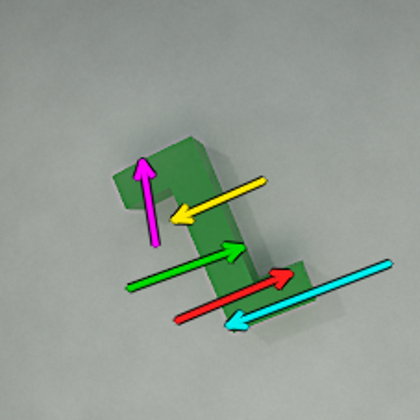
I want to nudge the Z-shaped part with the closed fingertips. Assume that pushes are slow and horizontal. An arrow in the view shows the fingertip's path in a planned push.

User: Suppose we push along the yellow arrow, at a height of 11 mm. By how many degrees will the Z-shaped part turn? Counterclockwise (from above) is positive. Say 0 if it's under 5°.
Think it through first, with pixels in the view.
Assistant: The push goes from (263, 180) to (174, 219).
In the view, it goes mostly left.
The center of mass is at (216, 233).
The push's line passes above the center of mass.
Pushing left, above the center of mass, turns it counterclockwise.
Answer: 36
